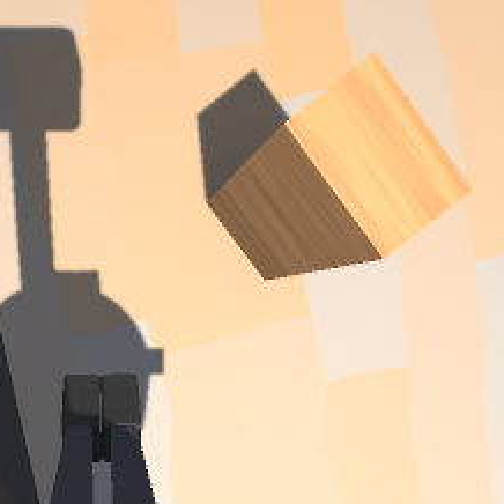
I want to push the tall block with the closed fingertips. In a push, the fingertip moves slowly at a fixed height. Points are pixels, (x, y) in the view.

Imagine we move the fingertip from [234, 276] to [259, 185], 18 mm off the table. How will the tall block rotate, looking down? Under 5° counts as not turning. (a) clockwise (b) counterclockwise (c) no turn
a
